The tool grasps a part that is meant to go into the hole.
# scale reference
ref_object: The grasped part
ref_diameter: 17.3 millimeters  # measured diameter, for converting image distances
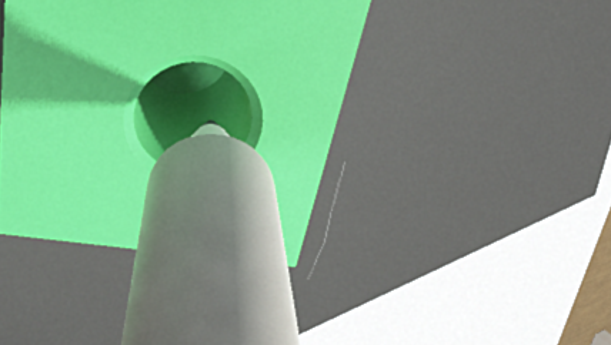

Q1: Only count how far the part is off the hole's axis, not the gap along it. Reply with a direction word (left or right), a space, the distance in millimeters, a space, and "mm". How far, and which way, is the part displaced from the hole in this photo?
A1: right 3 mm

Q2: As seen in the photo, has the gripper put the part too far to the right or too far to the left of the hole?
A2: It has put it too far to the right.

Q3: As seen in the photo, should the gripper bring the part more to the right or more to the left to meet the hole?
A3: It should bring it more to the left.

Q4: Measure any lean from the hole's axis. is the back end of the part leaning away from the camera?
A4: no

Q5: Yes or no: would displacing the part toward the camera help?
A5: No

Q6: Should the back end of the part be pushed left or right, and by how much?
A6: Right, 3.6°
